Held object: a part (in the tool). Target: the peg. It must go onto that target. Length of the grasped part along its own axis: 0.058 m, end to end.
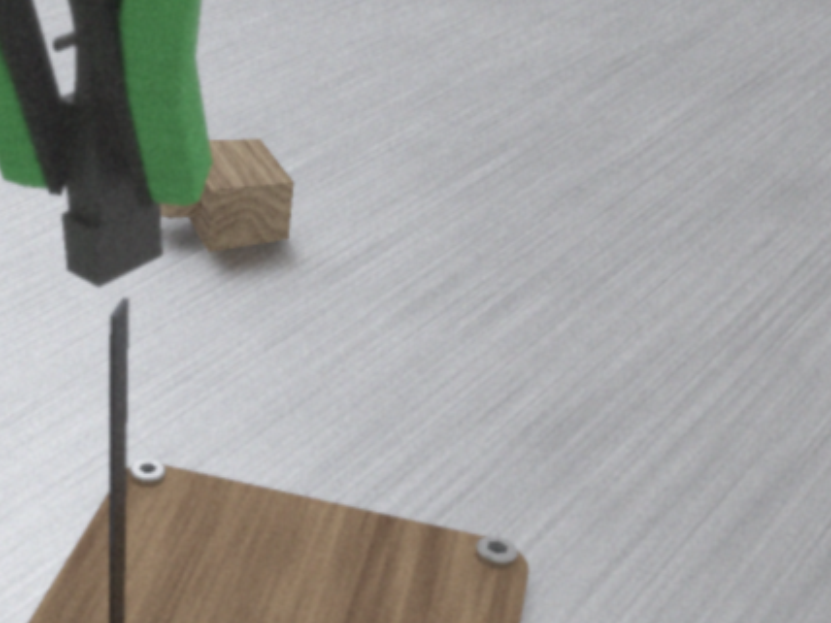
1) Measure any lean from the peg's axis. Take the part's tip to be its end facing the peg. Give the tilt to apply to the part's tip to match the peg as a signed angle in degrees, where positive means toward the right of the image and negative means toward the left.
-4°

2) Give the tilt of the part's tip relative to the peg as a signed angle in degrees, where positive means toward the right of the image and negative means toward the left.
+4°

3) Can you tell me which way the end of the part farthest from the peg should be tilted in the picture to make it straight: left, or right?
Right

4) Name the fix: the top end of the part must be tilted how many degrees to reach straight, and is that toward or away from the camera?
2 degrees away from the camera

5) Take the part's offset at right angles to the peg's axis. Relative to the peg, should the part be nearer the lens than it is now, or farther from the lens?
Farther

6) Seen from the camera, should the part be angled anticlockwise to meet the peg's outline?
Yes

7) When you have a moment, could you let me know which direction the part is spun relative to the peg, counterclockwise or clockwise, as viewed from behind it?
Clockwise

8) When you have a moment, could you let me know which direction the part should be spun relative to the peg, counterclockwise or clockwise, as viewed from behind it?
Counterclockwise

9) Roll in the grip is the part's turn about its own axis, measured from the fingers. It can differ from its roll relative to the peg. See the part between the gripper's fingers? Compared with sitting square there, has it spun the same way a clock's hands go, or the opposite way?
It has spun the same way as a clock's hands, by 29°.

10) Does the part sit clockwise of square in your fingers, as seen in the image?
Yes

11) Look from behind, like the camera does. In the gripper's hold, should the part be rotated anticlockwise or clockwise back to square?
It should be rotated anticlockwise by 29 degrees.
